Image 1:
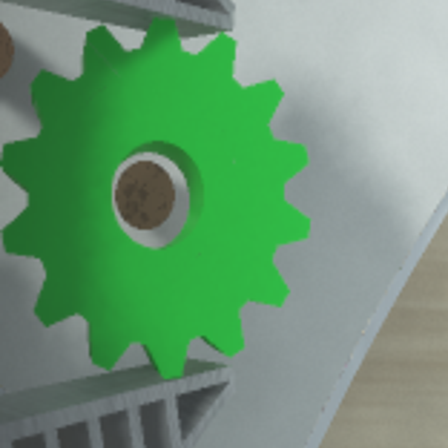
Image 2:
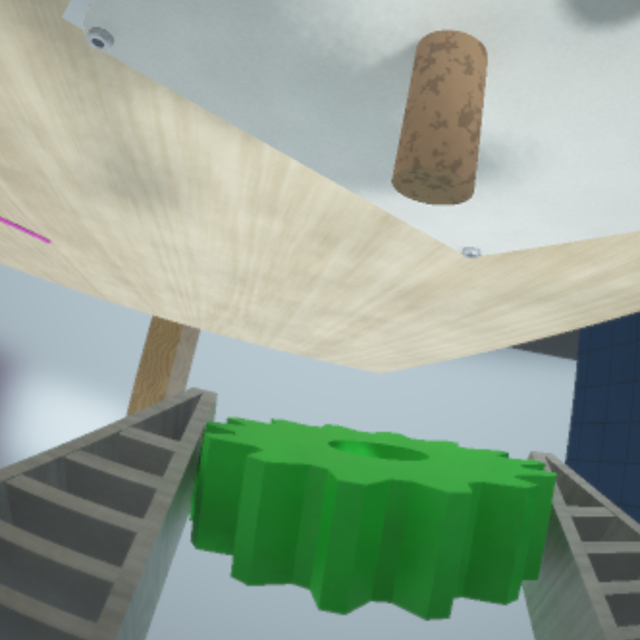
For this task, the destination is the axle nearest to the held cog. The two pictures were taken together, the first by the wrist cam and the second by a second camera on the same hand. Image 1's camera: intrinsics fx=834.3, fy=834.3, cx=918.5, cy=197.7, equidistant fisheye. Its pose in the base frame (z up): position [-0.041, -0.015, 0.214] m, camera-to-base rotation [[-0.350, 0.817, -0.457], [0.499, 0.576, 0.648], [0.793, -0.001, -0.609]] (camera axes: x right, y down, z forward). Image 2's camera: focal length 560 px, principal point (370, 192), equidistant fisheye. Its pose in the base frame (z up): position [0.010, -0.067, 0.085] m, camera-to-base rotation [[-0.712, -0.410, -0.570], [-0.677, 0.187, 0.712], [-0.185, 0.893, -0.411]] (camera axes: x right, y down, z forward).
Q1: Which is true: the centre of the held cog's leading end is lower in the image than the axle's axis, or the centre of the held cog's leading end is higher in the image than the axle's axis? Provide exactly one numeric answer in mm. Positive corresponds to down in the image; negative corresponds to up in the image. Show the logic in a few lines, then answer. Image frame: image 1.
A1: Leading end at (148, 201), axle at (144, 195)
Gap along the axis ≈ 36.4 mm
Pushed straight on, it lands at (149, 200)
Its miss has a component of 5.3 px down in the image
Scale that way ≈ 5.91 px/mm
Offset = 5.3 / 5.91 = 0.9 mm
So: 0.9
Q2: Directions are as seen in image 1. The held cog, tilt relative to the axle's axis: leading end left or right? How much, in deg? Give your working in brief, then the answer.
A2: Leading end at (148, 201)
10 mm back along its center line: (155, 196)
If it were straight, that would be at (147, 201)
The difference has a component of 8.2 px right
At about 7.13 px/mm, that's 8.2 / 7.13 = 1.2 mm
Its tail end leans asin(1.2 / 10) = 7° that way, so its leading end points left
So: left, 7°
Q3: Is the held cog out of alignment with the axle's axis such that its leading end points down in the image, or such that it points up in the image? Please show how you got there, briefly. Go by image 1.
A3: Leading end at (148, 201)
10 mm back along its center line: (155, 196)
If it were straight, that would be at (147, 201)
The difference has a component of 5.0 px up in the image
At about 8.24 px/mm, that's 5.0 / 8.24 = 0.6 mm
Its tail end leans asin(0.6 / 10) = 3° that way, so its leading end points down in the image
So: down
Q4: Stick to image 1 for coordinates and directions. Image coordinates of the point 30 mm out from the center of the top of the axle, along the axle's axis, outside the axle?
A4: (142, 194)
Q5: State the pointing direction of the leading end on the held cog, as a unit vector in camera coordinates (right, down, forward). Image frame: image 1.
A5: [-0.86, 0.06, 0.51]
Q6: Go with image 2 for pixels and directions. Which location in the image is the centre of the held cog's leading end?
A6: (378, 450)
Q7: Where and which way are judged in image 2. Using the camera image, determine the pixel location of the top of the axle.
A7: (432, 187)
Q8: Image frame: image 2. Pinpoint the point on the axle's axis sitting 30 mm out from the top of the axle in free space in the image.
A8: (396, 402)
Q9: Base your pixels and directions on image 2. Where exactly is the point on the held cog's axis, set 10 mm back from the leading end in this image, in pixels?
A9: (367, 524)
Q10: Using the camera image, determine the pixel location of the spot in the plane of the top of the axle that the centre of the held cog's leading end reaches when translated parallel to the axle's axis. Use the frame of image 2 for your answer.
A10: (425, 188)
